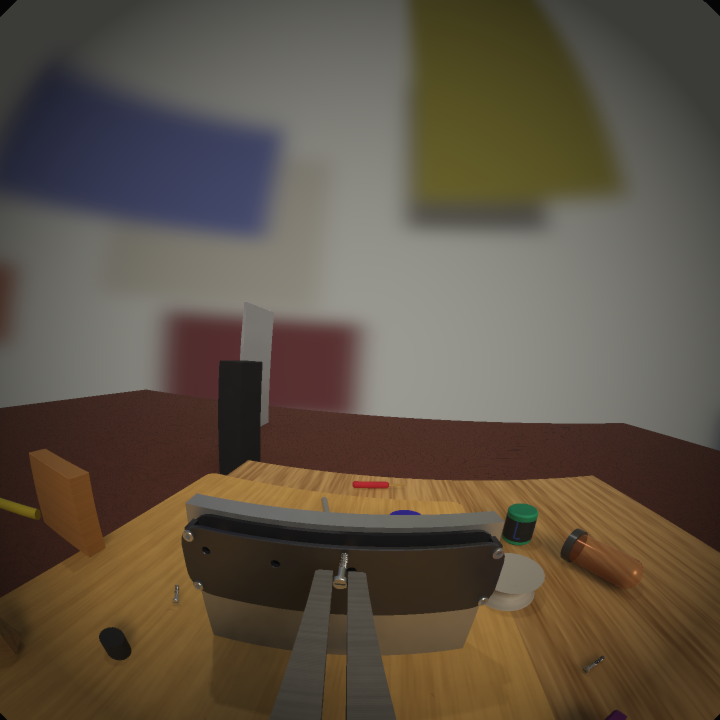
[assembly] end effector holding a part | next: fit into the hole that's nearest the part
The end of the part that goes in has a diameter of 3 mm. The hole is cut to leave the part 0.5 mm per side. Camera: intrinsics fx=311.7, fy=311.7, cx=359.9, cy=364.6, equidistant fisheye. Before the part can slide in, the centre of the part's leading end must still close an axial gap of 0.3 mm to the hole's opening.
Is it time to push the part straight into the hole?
No. Swing the part's back end 4.3° right, pivoting on its tip. Move the part 3.0 mm right and 8.9 mm to the far side. Then guide it straight in.
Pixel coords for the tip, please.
(344, 555)
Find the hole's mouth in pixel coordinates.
(351, 571)
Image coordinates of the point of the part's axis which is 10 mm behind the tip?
(342, 570)
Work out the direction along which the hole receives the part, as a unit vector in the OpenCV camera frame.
[-0.02, -0.02, 1.00]
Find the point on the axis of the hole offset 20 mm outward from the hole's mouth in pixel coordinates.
(351, 602)
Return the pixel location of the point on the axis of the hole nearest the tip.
(351, 571)
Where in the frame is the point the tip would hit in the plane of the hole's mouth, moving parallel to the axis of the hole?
(344, 554)
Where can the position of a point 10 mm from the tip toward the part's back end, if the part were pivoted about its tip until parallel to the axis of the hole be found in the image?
(344, 569)
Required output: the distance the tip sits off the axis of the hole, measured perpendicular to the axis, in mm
9.4
